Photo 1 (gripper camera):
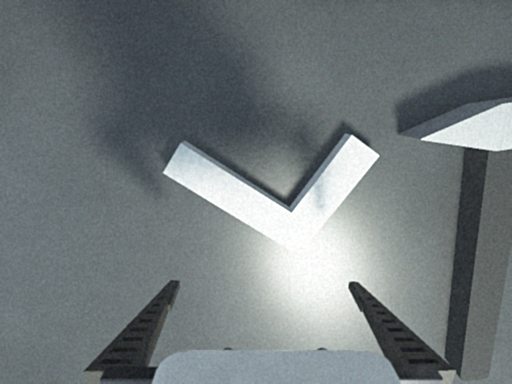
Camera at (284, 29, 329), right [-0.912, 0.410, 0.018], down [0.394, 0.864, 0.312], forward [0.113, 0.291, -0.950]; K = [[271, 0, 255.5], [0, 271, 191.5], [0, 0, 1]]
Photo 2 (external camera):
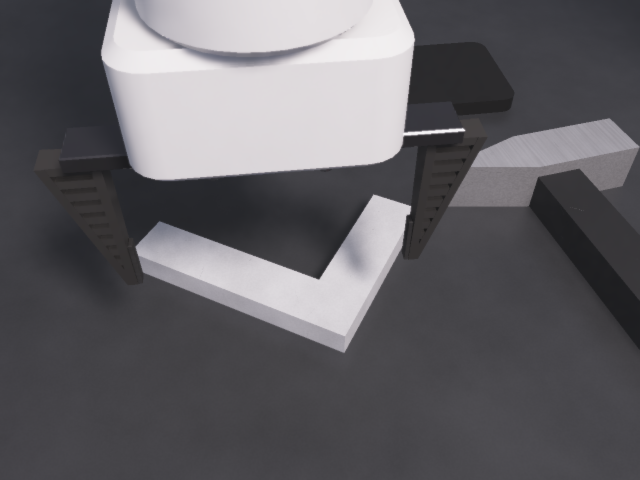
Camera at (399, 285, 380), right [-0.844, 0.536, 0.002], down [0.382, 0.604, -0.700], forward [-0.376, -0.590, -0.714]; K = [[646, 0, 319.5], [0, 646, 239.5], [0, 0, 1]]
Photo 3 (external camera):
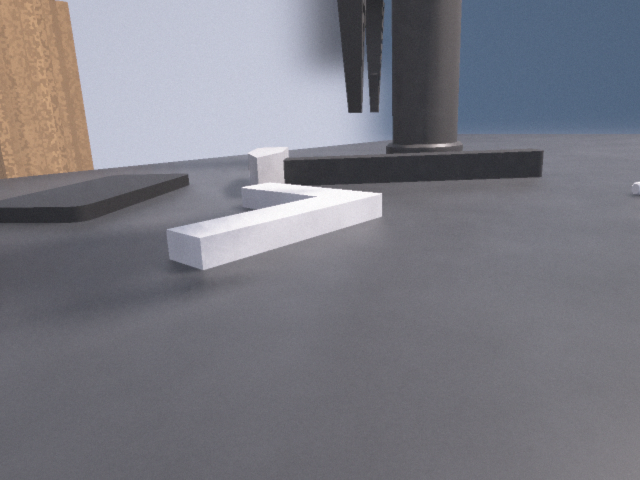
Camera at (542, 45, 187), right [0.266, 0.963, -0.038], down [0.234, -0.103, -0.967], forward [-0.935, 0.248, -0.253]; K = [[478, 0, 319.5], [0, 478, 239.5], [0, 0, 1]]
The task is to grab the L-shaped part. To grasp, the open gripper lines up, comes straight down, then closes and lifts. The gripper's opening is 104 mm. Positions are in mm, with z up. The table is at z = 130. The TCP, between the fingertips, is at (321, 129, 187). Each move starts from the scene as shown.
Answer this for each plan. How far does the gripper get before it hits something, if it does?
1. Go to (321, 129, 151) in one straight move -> All the way
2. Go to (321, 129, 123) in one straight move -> About 57 mm
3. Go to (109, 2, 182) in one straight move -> All the way
